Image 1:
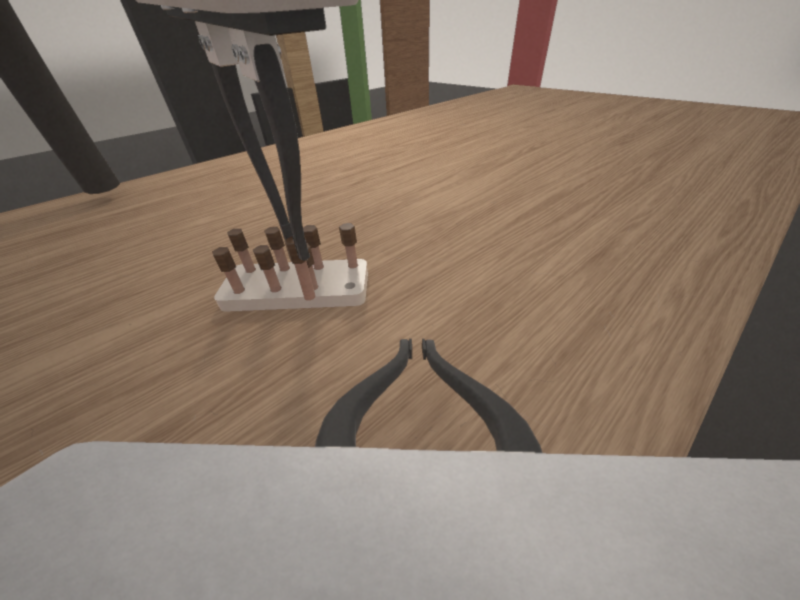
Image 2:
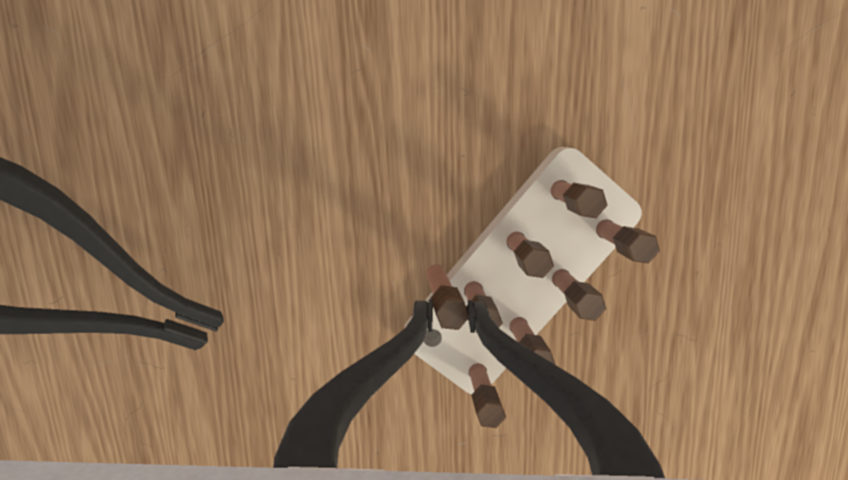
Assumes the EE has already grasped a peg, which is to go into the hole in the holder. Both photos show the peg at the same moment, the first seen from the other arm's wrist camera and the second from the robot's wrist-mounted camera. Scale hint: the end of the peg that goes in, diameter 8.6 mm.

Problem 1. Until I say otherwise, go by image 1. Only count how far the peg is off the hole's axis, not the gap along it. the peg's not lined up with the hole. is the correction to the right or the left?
to the right
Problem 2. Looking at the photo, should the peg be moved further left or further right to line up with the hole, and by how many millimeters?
Further right, 32.3 mm
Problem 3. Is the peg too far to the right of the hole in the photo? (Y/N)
N
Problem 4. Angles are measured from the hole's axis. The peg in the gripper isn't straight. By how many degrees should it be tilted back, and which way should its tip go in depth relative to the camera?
3.9°, tip away from the camera
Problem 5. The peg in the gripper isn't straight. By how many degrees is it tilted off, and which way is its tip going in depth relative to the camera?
3.9°, tip toward the camera
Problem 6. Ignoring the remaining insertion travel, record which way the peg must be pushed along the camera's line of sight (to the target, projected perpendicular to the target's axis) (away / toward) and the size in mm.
Away, 12.7 mm
